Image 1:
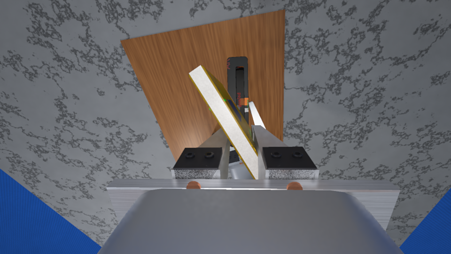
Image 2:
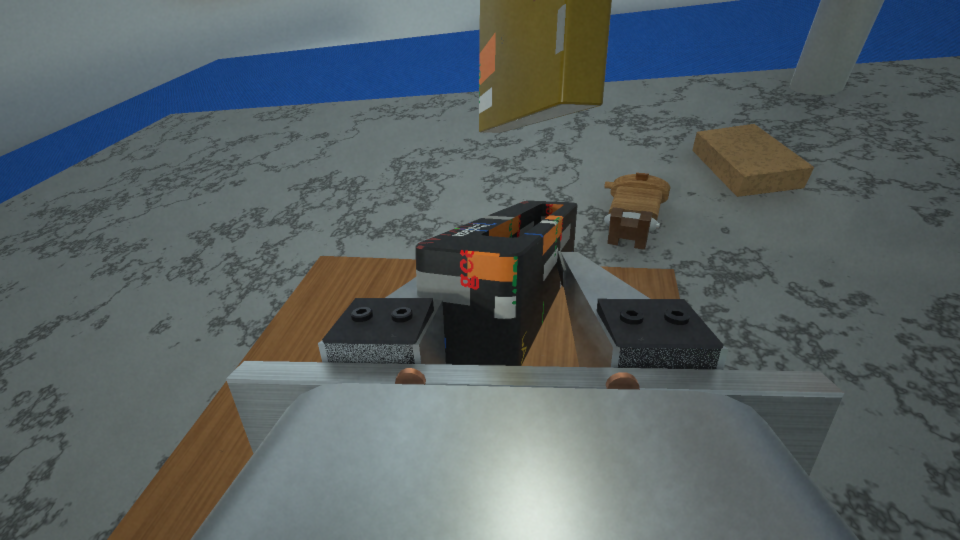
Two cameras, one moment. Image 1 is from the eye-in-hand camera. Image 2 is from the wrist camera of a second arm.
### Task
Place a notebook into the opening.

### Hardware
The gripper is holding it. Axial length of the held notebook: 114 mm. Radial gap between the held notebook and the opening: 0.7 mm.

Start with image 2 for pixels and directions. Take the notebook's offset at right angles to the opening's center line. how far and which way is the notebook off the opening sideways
5.4 mm left

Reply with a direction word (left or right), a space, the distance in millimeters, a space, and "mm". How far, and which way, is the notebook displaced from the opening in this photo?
left 5.4 mm

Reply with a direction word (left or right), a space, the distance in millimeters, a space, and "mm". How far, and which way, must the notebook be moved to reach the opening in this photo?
right 5.4 mm

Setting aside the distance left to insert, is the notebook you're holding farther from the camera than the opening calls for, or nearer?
Nearer
